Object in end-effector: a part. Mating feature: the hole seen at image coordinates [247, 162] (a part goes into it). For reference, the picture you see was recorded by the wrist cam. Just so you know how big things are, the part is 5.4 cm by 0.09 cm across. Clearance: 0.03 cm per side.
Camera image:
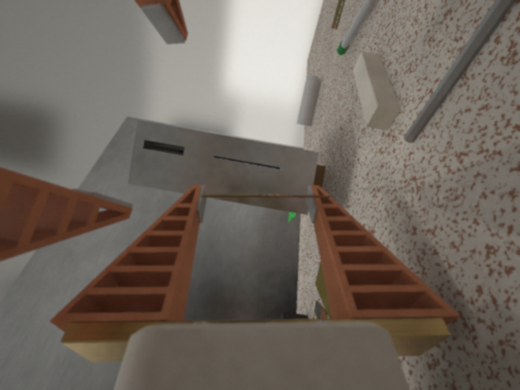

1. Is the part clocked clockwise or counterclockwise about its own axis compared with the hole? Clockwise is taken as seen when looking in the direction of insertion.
Counterclockwise
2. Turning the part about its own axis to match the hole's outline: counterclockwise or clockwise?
Clockwise
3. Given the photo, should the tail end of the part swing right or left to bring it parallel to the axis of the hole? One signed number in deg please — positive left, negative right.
+8
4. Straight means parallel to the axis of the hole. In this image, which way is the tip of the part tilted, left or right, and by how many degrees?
Left, 8 degrees
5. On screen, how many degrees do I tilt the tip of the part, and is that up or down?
2°, up
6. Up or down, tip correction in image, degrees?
Up 2°
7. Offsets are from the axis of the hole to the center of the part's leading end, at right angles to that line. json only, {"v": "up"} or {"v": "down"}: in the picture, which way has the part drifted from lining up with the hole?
{"v": "down"}
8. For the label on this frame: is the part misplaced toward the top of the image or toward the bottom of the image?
Bottom
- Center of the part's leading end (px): [246, 194]
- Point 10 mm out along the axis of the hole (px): [246, 161]
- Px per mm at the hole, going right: 1.2
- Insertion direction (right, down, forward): [-0.02, -0.04, 1.00]
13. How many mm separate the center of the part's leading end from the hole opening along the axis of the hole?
Can't tell exactly from nearly end-on: about 5 to 27 mm. A side view would settle it.
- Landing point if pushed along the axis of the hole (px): [247, 193]
